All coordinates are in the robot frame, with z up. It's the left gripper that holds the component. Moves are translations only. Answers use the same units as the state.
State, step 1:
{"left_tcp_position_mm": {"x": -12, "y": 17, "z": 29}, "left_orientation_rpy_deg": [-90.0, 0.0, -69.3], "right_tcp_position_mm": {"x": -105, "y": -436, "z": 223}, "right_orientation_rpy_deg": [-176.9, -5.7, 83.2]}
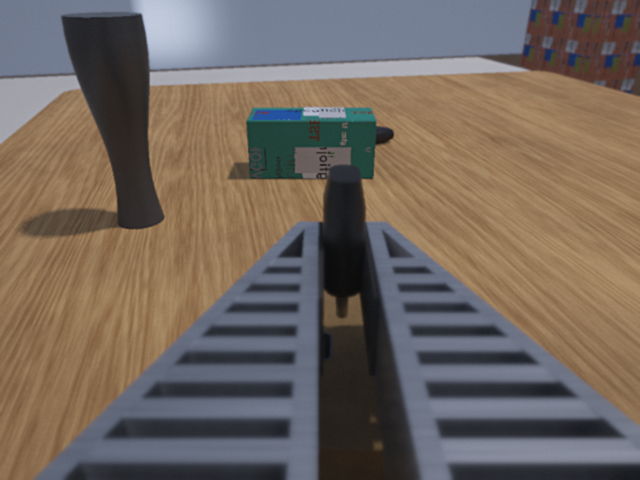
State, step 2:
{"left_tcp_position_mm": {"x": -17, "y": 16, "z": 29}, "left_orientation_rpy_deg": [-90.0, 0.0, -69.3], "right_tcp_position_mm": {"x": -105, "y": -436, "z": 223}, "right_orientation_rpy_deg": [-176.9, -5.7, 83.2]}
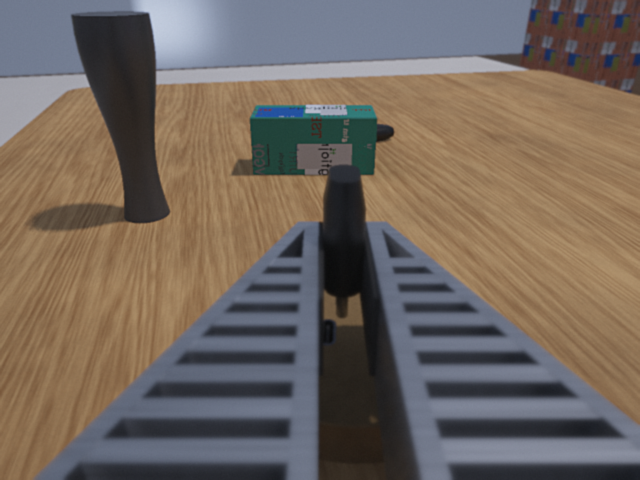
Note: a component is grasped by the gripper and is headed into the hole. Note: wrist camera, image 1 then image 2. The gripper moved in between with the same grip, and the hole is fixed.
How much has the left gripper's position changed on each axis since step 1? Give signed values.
{"x": -5, "y": -1, "z": 0}
